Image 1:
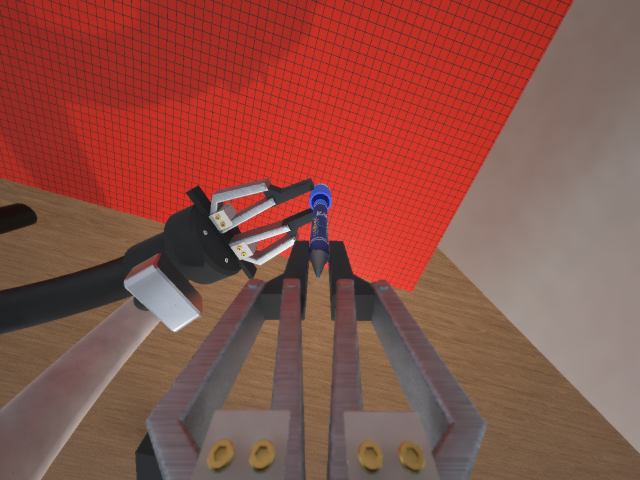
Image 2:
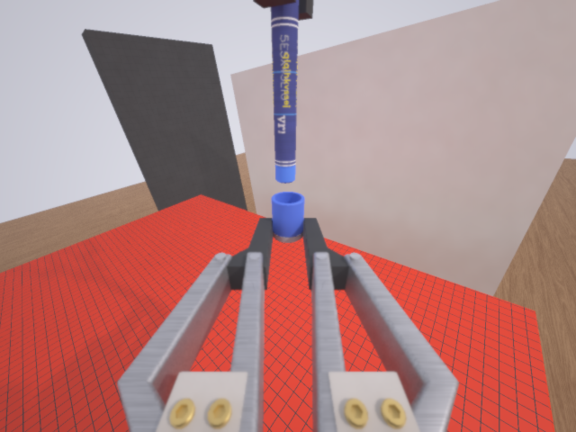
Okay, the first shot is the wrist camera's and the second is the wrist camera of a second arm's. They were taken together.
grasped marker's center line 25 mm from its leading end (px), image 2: (285, 134)
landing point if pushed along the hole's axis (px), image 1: (320, 200)
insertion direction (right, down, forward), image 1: [0.01, -0.48, 0.88]
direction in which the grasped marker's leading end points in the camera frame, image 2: [0.00, 0.87, 0.49]
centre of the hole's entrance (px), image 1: (320, 202)
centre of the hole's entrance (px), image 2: (288, 197)
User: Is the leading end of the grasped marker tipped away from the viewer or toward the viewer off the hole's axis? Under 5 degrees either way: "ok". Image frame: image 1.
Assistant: ok
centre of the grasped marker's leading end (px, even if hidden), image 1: (320, 205)
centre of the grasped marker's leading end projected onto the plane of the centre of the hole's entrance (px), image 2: (285, 197)
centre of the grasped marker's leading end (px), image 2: (285, 180)
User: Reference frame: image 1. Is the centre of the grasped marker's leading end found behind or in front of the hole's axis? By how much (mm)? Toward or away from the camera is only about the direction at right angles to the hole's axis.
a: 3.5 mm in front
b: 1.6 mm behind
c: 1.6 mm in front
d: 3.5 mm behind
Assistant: c
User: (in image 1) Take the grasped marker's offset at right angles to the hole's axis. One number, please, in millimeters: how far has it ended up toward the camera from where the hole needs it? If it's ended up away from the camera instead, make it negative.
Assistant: +1.6 mm
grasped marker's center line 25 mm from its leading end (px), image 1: (319, 217)
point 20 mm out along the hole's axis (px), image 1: (320, 211)
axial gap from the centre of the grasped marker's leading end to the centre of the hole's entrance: 10.4 mm
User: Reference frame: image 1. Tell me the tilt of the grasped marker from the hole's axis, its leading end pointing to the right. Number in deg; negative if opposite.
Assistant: 0
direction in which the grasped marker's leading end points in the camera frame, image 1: [0.01, -0.49, 0.87]
